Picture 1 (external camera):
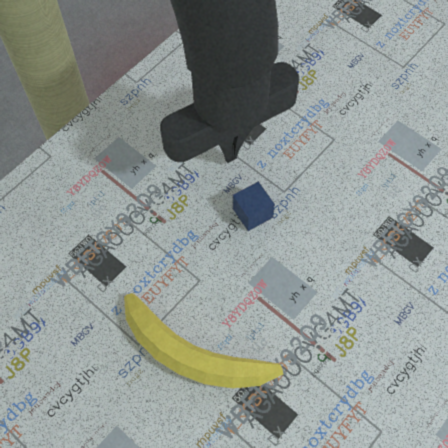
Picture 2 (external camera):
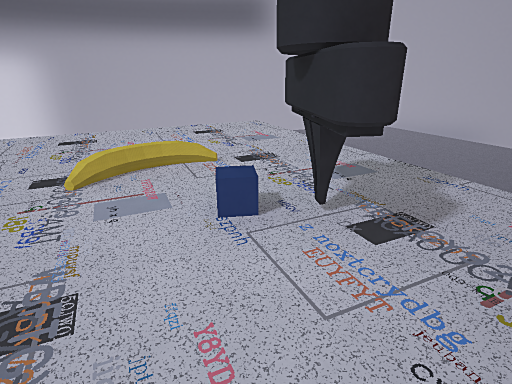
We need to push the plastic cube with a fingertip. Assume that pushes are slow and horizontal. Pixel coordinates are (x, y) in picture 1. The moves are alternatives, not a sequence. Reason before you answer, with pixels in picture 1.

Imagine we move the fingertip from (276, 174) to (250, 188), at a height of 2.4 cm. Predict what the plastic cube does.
Center of mass: (253, 206)
Looking along the push, its line passes 1.4 cm right of the center of mass.
Pushing on the right turns it counterclockwise.
Answer: It slides, and turns counterclockwise by about 30° (seen from above).

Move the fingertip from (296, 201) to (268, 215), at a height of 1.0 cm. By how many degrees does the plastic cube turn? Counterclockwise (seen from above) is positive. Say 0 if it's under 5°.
Center of mass: (253, 206)
Looking along the push, its line passes 1.4 cm left of the center of mass.
Pushing on the left turns it clockwise.
Answer: -28

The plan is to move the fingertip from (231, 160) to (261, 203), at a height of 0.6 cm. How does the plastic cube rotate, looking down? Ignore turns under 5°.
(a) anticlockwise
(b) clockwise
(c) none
Center of mass: (253, 206)
Looking along the push, its line passes 1.1 cm left of the center of mass.
Pushing on the left turns it clockwise.
Answer: b
